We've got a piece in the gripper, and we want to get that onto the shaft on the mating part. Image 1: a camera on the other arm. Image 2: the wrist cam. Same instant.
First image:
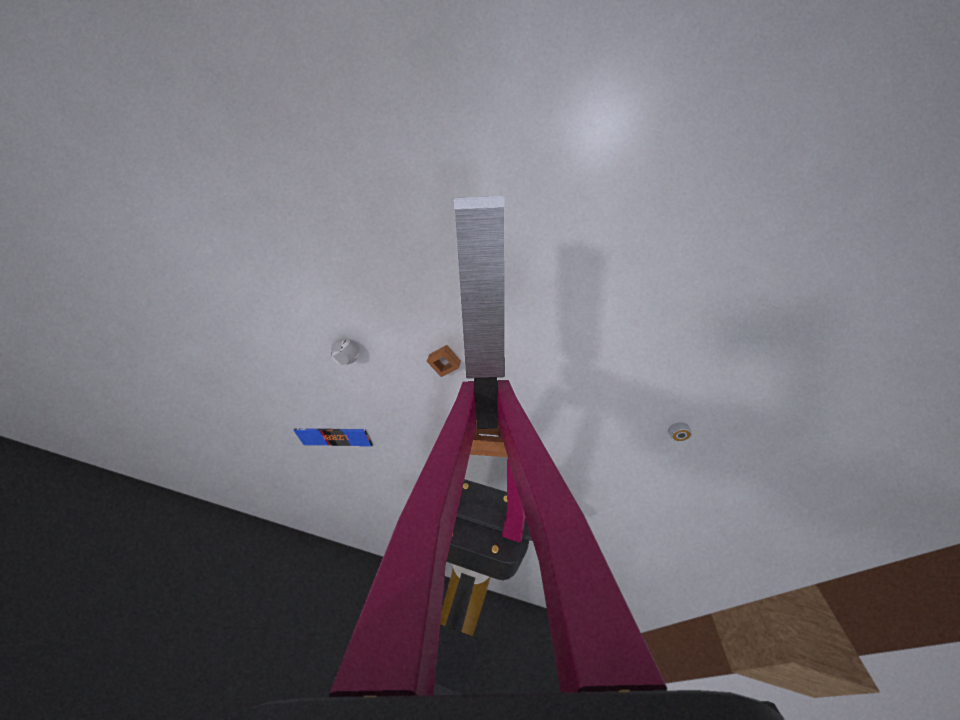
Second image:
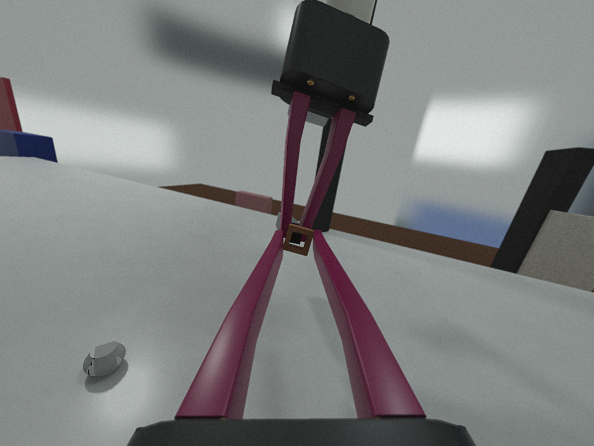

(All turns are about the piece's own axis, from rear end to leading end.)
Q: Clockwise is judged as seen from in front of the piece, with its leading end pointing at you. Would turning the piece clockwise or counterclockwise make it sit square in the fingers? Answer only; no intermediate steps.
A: Clockwise
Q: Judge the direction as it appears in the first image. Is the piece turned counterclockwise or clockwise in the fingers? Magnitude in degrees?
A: Counterclockwise, 16°
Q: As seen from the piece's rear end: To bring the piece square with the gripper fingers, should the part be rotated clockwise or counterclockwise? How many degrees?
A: Counterclockwise, 16°
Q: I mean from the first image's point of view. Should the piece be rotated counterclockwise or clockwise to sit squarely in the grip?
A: Clockwise
